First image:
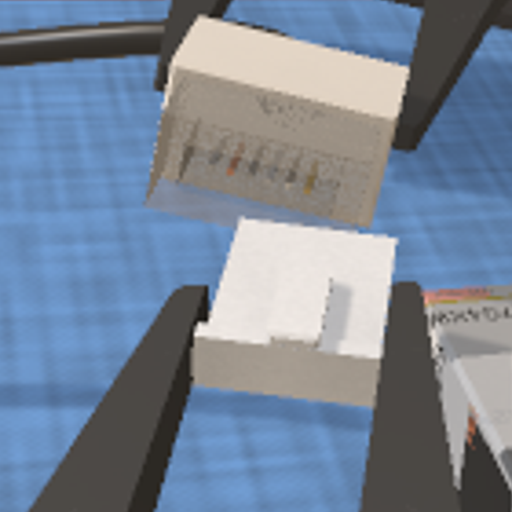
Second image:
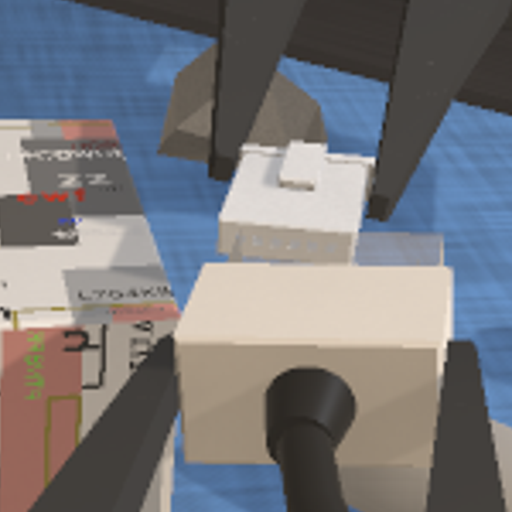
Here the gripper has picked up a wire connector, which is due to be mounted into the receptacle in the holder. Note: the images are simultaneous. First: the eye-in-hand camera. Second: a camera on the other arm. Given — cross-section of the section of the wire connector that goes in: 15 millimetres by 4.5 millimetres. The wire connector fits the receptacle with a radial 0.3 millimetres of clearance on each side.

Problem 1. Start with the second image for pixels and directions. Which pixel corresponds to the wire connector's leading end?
[285, 243]

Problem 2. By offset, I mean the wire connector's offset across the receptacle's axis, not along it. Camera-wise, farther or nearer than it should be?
Farther

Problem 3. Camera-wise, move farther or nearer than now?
Nearer

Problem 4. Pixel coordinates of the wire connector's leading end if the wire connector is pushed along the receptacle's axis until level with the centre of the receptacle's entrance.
[272, 280]

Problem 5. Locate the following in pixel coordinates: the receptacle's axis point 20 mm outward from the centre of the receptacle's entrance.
[365, 193]

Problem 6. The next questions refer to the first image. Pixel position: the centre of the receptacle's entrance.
[256, 185]

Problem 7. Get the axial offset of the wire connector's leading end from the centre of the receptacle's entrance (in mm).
8.3

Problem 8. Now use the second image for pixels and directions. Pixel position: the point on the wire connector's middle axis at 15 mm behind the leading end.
[301, 189]

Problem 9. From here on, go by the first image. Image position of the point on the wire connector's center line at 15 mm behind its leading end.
[297, 333]

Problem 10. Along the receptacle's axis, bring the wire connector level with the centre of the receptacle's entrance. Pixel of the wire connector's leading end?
[328, 208]

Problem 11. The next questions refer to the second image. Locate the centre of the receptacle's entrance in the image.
[343, 277]

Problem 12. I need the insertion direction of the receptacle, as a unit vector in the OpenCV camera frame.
[-0.02, 0.39, -0.92]

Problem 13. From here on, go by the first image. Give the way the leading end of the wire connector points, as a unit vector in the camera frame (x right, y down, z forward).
[0.02, -0.41, 0.91]

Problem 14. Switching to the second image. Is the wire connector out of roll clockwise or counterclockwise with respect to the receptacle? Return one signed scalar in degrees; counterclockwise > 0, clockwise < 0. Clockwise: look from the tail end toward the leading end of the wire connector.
6

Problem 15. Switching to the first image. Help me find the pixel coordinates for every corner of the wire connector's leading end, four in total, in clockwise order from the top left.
[240, 216], [397, 236], [391, 276], [237, 256]

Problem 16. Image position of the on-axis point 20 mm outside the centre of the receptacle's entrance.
[218, 282]

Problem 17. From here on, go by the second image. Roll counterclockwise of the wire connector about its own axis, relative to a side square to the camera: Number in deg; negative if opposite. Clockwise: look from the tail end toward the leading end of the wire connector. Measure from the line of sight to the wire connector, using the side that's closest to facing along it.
-11

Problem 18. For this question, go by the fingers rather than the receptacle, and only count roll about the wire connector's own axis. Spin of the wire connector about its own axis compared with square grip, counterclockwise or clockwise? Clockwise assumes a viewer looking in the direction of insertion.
Clockwise

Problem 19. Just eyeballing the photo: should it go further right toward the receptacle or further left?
It should go further right.

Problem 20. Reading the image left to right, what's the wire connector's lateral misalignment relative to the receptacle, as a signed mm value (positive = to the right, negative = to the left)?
-7.0 mm

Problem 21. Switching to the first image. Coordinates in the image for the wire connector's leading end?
[316, 246]
